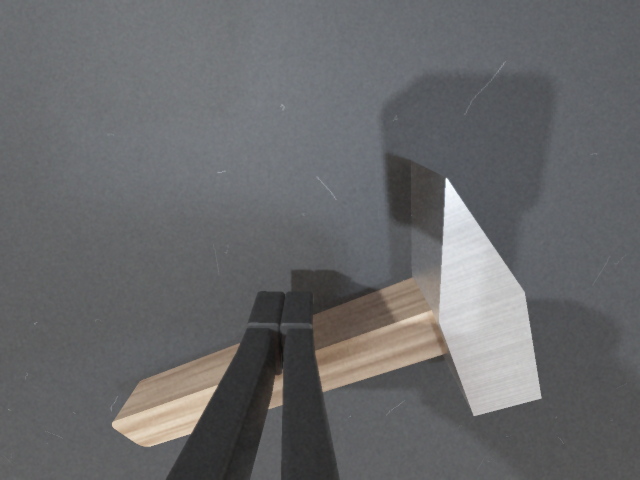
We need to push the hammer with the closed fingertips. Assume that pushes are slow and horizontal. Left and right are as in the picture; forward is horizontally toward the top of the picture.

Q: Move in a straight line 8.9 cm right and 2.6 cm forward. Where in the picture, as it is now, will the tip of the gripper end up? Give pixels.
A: (568, 249)

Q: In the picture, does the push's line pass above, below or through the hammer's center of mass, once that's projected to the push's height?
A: Above it

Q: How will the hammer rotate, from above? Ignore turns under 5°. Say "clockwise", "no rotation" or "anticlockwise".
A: clockwise

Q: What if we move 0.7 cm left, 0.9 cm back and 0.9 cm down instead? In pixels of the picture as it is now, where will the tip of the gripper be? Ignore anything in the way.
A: (272, 317)

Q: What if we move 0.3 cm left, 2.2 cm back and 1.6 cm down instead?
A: (285, 328)
